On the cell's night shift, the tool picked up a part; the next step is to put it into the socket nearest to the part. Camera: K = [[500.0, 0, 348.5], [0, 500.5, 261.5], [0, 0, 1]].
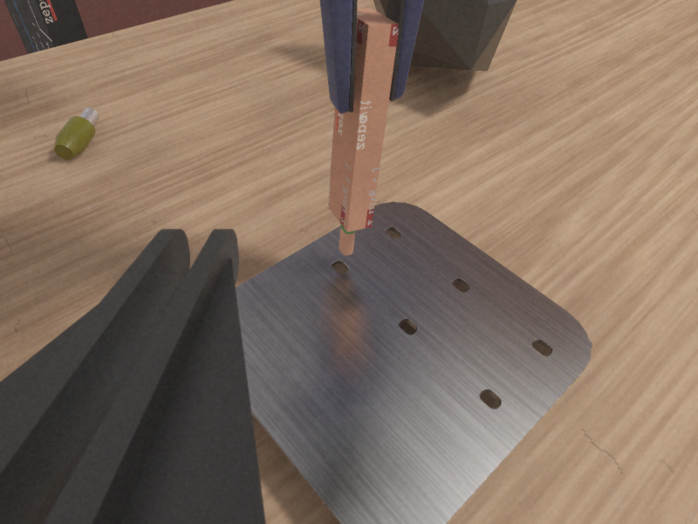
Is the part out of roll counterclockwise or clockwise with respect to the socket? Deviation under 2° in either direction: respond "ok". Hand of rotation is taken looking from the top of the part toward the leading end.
Clockwise
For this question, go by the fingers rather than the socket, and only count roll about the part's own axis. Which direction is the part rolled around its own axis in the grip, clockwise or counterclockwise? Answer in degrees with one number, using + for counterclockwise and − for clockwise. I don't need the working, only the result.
1
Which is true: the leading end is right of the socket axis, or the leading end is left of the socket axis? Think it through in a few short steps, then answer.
Leading end at (345, 250), socket at (340, 266)
Gap along the axis ≈ 7.2 mm
Pushed straight in, it lands at (345, 263)
Its miss has a component of 4.7 px right
Scale that way ≈ 2.57 px/mm
Offset = 4.7 / 2.57 = 1.8 mm
=> Right
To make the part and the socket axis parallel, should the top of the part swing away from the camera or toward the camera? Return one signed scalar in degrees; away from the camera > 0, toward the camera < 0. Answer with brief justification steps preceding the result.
Leading end at (345, 250)
50 mm back along its center line: (358, 126)
If it were straight, that would be at (352, 138)
The difference has a component of 14.8 px away from the camera
At about 1.84 px/mm, that's 14.8 / 1.84 = 8.0 mm
Its top leans asin(8.0 / 50) = 9° that way, so its leading end points toward the camera
=> -9
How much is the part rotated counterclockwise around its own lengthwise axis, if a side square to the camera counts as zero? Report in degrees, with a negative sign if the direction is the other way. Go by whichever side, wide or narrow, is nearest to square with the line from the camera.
30
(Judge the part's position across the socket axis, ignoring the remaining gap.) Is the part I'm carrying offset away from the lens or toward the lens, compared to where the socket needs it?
It's offset away from the lens.
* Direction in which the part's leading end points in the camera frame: [-0.09, 0.77, 0.63]
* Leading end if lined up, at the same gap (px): (340, 254)
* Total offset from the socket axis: 2.7 mm
